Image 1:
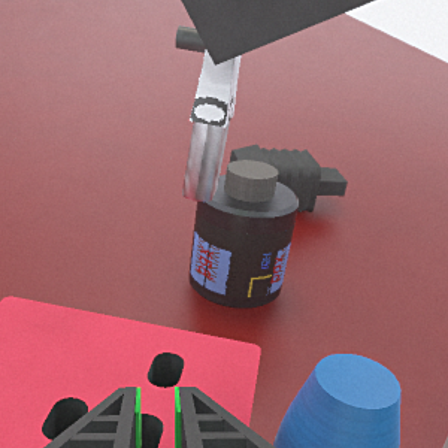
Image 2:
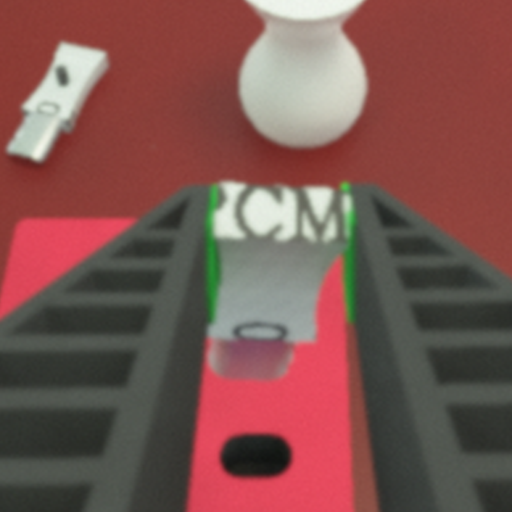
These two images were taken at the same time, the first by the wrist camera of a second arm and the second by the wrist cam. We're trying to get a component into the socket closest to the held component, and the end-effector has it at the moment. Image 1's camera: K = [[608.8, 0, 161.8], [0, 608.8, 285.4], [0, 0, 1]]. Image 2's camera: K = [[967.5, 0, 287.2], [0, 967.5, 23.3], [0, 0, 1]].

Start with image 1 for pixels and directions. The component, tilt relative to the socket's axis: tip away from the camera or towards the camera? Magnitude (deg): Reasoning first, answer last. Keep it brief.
If it were straight, the component would be seen about 67° from end-on
It's seen about 73° from end-on
Its back end leans 73 - 67 = 6° away from the camera, so its tip points towards the camera
=> towards, 6°
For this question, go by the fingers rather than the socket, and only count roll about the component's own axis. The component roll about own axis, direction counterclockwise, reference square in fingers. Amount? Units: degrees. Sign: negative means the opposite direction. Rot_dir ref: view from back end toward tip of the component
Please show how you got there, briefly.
Across its tip, its midline runs from [184, 190] to [213, 196]
Square in the fingers, that would run from [184, 190] to [213, 196]
So it's rolled about 0°
=> 0
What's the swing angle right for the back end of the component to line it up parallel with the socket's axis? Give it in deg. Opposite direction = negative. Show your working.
Tip at [199, 193]
20 mm back along its center line: [214, 108]
If it were straight, that would be at [208, 109]
The difference has a component of 5.6 px right
At about 4.49 px/mm, that's 5.6 / 4.49 = 1.2 mm
Its back end leans asin(1.2 / 20) = 3° that way, so its tip points left
=> -3
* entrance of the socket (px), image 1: [166, 369]
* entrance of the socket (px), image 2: [256, 455]
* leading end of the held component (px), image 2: [249, 359]
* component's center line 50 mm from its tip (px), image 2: [283, 212]
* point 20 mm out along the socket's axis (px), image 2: [253, 419]
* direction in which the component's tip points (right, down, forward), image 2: [-0.12, 0.65, 0.75]
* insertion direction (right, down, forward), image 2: [0.00, 0.69, 0.72]
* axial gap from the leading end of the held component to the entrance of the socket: 55.3 mm
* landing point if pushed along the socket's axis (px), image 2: [256, 473]
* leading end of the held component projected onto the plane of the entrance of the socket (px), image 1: [179, 371]
